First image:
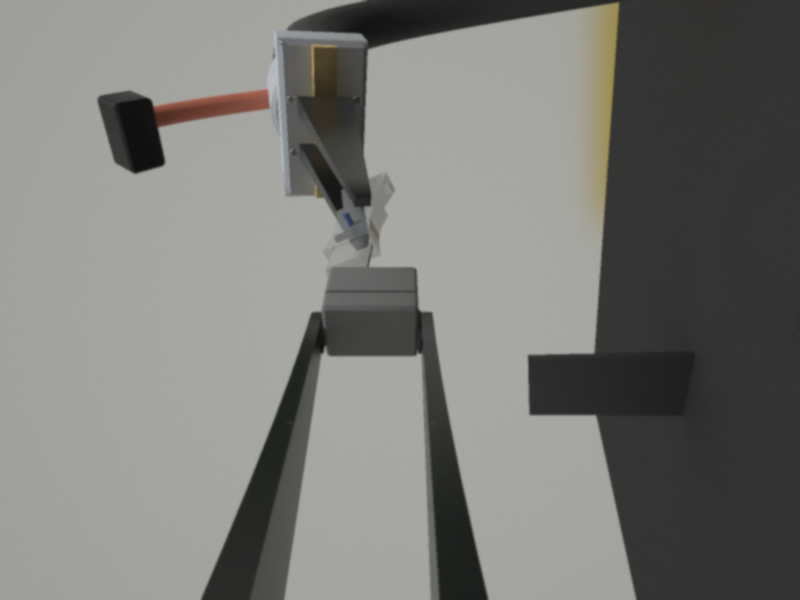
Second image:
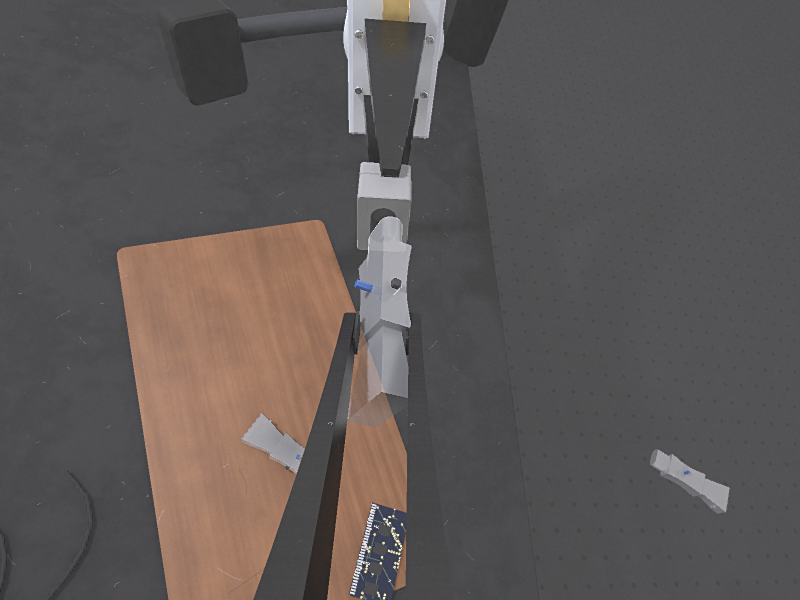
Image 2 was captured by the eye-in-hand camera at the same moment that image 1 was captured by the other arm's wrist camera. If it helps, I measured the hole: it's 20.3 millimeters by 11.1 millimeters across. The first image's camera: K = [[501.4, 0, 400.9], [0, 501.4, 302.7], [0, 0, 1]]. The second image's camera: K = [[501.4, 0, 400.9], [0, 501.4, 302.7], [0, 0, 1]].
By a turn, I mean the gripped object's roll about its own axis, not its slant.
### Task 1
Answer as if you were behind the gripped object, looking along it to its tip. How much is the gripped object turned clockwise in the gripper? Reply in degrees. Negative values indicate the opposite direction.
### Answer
30
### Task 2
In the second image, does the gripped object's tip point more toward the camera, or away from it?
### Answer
Away
